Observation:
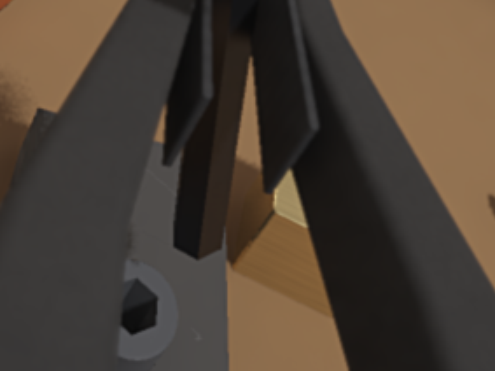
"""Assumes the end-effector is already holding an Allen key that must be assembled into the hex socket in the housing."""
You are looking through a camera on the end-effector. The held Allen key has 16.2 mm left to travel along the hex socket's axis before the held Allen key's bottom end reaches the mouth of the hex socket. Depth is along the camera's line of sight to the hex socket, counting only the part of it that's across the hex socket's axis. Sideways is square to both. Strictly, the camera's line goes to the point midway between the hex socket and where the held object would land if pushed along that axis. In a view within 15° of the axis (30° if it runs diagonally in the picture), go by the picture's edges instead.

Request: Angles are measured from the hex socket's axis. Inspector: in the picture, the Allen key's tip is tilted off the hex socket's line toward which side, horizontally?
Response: Right
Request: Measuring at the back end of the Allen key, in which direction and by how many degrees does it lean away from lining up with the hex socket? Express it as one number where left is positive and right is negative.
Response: +17.9°
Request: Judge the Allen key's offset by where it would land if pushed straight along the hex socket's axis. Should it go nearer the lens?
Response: Yes
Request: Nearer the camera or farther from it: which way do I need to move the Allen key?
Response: Nearer the camera.
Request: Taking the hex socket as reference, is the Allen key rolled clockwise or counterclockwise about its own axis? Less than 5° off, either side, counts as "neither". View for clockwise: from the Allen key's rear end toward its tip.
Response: neither
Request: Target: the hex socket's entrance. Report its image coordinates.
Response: (134, 305)
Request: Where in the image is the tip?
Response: (196, 238)
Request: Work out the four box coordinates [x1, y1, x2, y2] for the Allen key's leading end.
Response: [176, 219, 217, 258]
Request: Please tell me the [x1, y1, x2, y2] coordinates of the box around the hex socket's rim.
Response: [109, 278, 157, 334]
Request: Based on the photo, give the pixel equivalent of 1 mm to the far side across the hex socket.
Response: 5.3
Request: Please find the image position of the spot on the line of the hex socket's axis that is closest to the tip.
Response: (166, 254)
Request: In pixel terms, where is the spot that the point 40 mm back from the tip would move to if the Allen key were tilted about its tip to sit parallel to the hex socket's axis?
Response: (295, 86)
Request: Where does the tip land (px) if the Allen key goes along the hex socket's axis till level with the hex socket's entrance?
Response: (164, 288)
